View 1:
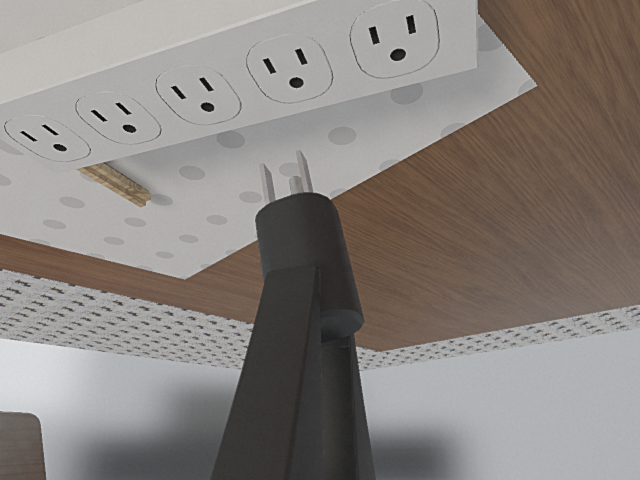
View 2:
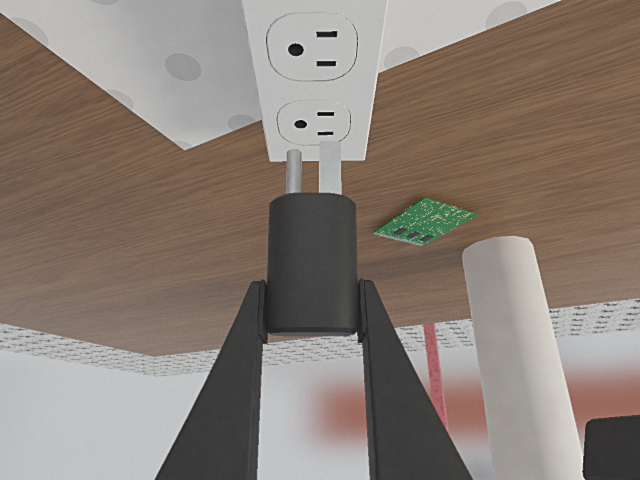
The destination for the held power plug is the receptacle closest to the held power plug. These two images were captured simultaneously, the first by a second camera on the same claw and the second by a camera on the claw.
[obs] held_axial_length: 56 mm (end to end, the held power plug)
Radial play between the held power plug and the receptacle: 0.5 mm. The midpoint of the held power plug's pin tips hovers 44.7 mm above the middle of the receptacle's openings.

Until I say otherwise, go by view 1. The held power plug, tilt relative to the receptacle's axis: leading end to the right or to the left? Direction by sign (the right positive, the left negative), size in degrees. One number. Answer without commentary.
-10

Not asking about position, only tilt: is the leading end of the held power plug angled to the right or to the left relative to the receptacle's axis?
left

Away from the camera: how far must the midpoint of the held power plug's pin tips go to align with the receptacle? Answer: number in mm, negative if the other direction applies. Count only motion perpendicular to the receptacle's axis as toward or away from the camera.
0

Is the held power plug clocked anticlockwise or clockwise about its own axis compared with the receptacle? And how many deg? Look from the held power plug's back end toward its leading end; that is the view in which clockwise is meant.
clockwise, 1 degree

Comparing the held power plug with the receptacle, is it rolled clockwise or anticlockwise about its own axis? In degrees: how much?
clockwise, 1 degree

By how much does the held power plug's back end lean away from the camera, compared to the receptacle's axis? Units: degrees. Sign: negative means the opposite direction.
-3

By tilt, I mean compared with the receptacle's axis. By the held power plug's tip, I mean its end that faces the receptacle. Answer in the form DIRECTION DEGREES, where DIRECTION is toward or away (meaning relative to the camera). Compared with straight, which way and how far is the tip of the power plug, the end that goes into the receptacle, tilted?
away 3
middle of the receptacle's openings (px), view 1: (290, 71)
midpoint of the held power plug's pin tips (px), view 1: (288, 169)
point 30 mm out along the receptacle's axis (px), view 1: (289, 135)
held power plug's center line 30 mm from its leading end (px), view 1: (303, 248)
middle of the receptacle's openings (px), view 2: (312, 49)
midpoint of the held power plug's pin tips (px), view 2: (313, 151)
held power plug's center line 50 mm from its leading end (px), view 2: (312, 311)
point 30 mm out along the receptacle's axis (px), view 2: (312, 114)
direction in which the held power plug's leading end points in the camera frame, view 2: [0.00, -0.96, 0.26]
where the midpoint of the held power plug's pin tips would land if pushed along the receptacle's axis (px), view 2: (312, 50)
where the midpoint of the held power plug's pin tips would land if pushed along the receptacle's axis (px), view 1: (290, 71)
